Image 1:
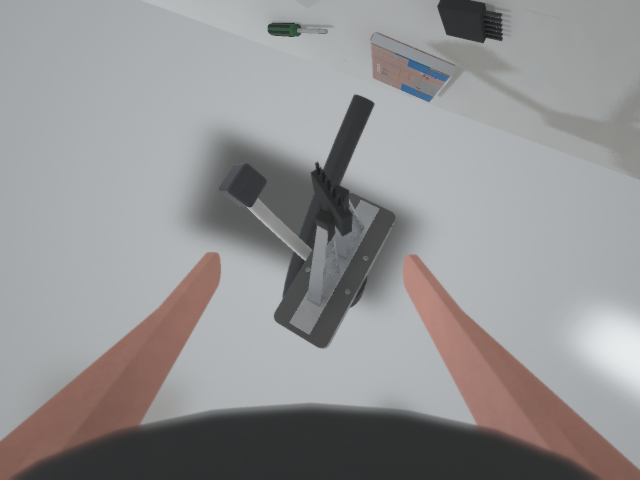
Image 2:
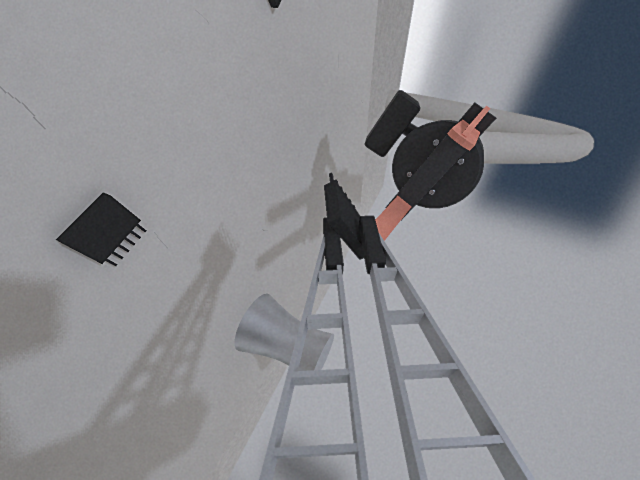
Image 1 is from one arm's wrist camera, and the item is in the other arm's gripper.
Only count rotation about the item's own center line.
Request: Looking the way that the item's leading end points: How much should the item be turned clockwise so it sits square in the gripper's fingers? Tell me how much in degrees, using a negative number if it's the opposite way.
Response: 30
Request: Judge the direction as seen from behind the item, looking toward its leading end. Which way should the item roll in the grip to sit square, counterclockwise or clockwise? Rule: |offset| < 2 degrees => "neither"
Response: clockwise
